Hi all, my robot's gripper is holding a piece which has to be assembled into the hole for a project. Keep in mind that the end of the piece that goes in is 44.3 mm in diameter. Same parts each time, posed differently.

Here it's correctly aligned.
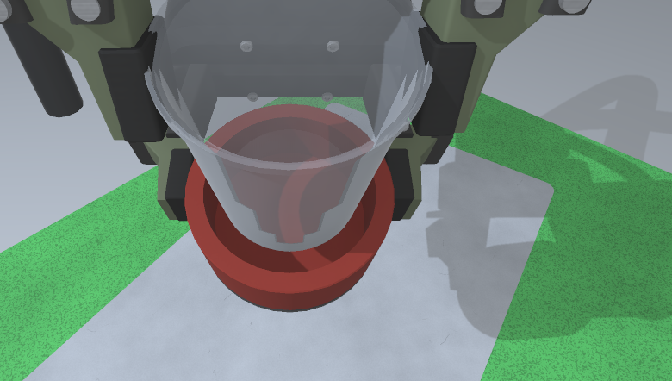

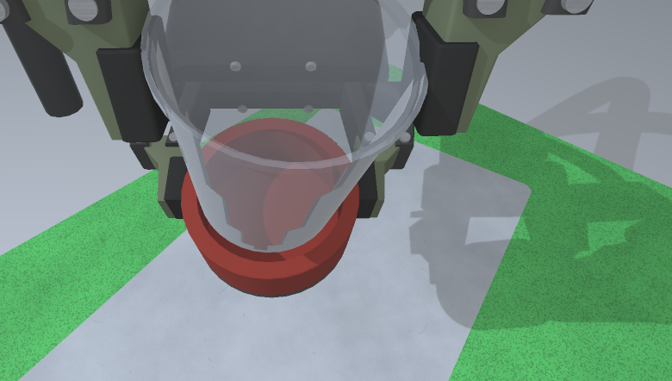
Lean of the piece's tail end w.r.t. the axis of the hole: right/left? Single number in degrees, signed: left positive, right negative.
-7

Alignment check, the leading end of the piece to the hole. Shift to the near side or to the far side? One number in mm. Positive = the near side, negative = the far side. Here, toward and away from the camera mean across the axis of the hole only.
-11

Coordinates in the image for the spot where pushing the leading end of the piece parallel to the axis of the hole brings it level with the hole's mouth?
(271, 215)

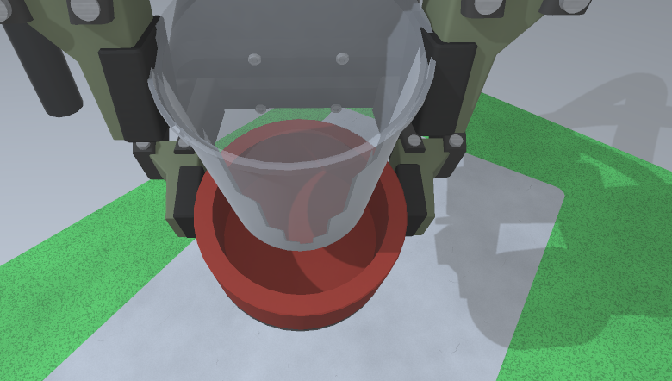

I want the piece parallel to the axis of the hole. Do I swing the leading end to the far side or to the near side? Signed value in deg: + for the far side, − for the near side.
0

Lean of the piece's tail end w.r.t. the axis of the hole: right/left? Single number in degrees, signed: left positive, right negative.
2

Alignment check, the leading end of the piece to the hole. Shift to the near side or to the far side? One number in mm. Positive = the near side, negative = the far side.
7

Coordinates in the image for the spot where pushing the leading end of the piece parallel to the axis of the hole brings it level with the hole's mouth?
(299, 188)

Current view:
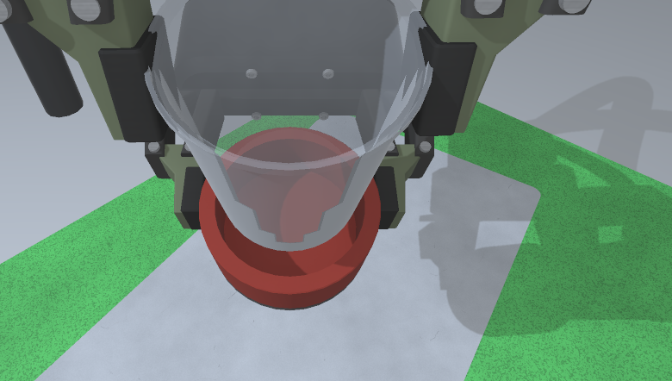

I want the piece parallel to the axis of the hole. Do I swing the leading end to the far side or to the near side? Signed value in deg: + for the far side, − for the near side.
0

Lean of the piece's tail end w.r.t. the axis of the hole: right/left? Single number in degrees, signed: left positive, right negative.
0

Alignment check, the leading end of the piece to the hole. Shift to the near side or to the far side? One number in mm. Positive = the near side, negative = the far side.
-4

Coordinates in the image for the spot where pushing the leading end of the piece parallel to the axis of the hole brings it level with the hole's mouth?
(289, 213)
